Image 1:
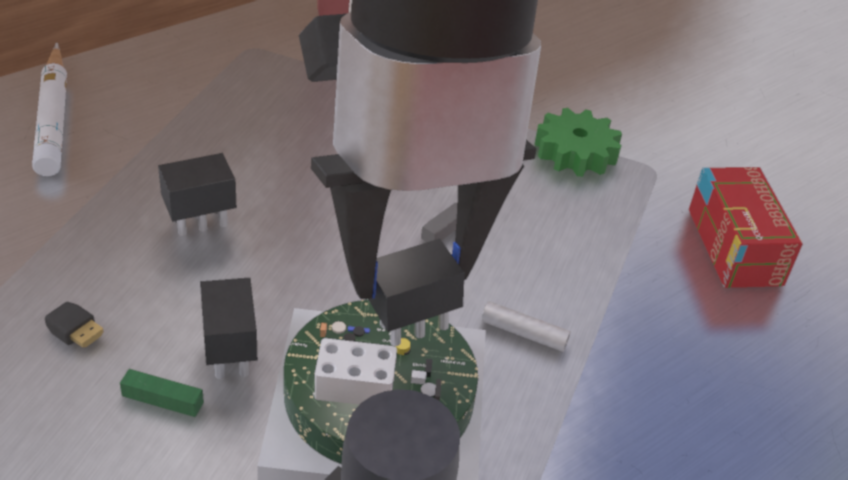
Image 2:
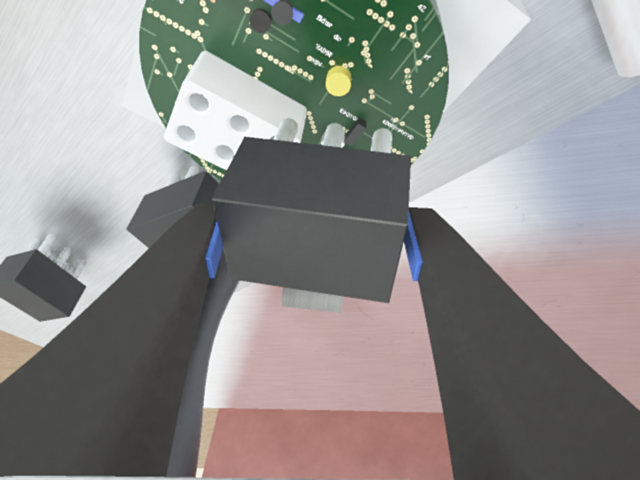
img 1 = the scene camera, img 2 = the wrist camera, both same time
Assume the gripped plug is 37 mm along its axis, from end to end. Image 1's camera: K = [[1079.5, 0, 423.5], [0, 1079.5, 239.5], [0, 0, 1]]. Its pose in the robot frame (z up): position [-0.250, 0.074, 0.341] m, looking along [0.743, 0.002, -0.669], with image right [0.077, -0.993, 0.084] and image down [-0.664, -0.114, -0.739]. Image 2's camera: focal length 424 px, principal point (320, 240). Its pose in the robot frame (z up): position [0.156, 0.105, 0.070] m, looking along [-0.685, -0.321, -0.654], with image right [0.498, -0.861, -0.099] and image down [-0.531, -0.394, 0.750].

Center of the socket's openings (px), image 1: (356, 360)
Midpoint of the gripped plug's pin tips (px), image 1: (414, 325)
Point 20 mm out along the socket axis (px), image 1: (358, 330)
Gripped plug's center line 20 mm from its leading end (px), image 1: (414, 294)
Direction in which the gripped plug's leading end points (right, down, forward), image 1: [0.00, 0.74, 0.67]
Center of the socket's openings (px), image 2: (231, 140)
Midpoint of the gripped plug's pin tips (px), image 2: (334, 150)
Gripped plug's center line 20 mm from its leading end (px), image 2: (321, 200)
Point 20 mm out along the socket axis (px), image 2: (213, 186)
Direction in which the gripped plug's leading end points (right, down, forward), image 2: [0.17, -0.72, 0.67]
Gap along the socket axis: 7.5 mm
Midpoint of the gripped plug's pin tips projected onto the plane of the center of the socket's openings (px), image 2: (336, 134)
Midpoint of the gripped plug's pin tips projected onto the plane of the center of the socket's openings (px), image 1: (413, 336)

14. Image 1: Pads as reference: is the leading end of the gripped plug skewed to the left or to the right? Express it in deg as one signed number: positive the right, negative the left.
10

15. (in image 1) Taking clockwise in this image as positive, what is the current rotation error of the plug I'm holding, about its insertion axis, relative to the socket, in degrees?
-29°

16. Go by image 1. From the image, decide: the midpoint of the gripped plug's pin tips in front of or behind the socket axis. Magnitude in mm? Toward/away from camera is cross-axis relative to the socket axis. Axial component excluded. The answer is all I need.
17.9 mm behind

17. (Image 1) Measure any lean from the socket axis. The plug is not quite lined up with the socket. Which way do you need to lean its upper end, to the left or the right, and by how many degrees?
To the right, 5°

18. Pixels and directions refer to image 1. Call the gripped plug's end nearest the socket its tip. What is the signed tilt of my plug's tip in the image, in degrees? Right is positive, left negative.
5°

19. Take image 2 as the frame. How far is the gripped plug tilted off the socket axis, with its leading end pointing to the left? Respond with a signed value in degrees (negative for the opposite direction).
-5

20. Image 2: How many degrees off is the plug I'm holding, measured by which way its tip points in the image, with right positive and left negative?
5°
